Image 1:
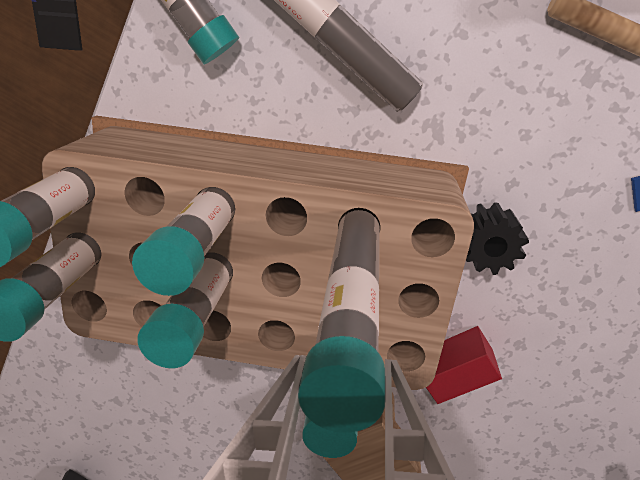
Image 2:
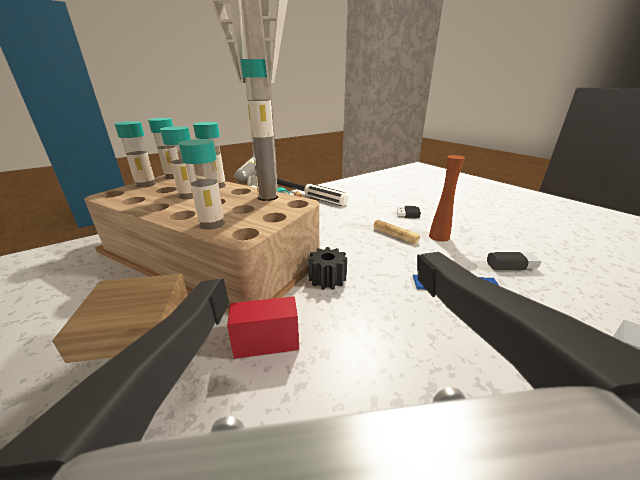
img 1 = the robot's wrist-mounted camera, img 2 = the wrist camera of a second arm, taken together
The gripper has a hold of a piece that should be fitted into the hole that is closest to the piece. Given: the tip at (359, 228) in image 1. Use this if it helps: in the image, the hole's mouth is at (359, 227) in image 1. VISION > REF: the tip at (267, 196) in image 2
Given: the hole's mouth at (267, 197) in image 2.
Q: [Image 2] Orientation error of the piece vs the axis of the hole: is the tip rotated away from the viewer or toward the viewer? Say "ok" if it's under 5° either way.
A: ok
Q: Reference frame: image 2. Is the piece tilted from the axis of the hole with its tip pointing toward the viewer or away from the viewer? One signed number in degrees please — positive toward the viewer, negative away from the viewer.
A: 0
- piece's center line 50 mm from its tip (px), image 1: (353, 280)
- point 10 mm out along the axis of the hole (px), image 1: (358, 236)
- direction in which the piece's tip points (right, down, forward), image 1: [0.11, -0.42, 0.90]
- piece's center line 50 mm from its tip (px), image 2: (263, 143)
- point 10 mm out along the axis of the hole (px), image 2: (267, 187)
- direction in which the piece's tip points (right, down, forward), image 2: [0.00, 0.88, 0.48]
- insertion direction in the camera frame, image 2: [0.00, 0.88, 0.48]
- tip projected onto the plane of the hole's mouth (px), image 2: (267, 197)
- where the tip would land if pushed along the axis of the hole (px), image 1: (359, 227)
